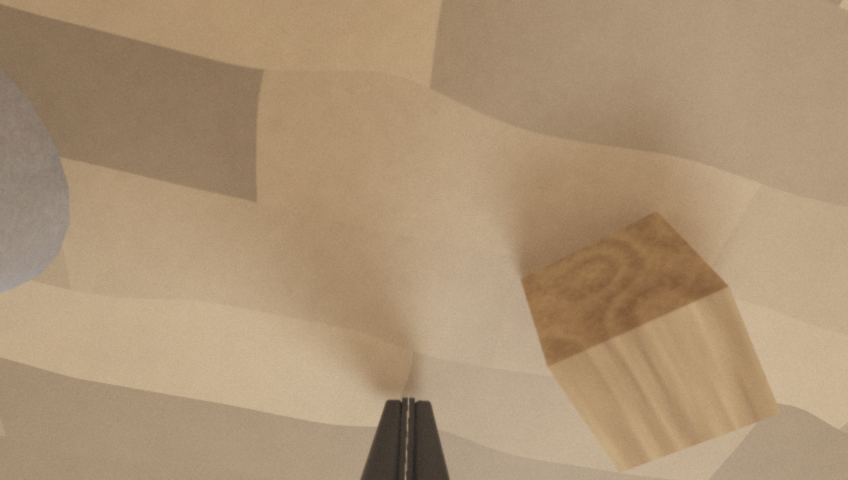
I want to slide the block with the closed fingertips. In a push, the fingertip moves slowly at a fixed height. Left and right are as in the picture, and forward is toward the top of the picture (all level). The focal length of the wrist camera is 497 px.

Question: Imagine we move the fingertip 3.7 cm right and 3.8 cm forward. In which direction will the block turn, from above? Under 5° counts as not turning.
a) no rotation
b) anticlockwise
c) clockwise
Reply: c
